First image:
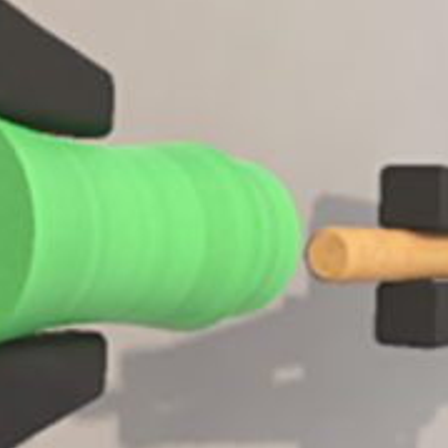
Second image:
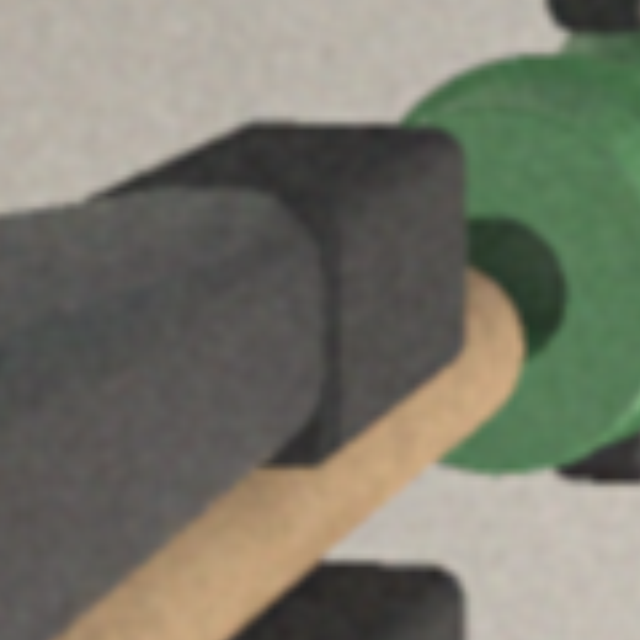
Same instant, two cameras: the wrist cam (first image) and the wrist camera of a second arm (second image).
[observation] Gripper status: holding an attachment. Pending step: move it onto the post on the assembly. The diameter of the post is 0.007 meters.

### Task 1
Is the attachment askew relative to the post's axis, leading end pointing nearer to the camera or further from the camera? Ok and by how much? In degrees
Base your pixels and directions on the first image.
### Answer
0°
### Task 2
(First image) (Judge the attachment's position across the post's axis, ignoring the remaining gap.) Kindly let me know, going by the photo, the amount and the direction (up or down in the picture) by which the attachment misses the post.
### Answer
Up, 2 mm
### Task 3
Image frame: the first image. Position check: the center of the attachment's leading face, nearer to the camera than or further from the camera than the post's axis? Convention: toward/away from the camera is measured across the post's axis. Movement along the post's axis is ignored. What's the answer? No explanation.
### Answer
Further
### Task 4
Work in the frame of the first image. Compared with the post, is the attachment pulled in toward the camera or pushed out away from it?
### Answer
Pushed out
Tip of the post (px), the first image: [327, 255]
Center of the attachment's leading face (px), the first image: [227, 238]
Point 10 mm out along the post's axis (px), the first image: [289, 255]
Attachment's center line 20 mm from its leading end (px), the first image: [120, 235]
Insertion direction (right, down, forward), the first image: [0.60, 0.00, 0.80]
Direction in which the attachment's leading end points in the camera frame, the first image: [0.60, 0.00, 0.80]
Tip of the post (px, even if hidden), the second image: [445, 341]
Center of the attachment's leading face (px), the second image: [492, 291]
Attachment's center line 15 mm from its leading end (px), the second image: [572, 233]
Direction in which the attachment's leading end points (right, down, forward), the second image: [-0.16, 0.00, -0.99]
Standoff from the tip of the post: 19 mm
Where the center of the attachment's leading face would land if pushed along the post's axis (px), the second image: [373, 379]
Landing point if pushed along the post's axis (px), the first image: [304, 240]
